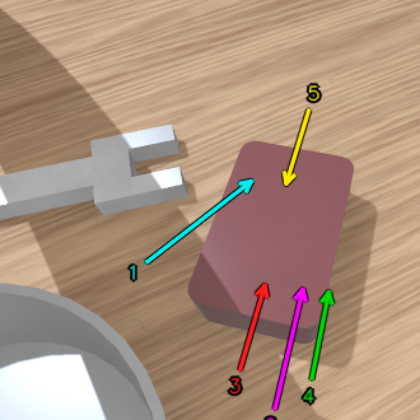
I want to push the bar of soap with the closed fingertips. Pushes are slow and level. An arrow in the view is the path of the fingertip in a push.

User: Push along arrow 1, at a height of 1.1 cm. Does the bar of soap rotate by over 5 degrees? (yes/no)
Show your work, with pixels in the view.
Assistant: The push goes from (146, 261) to (251, 181).
In the view, it goes mostly right.
The center of mass is at (278, 236).
The push's line passes above the center of mass.
Pushing right, above the center of mass, turns it clockwise.
Answer: yes
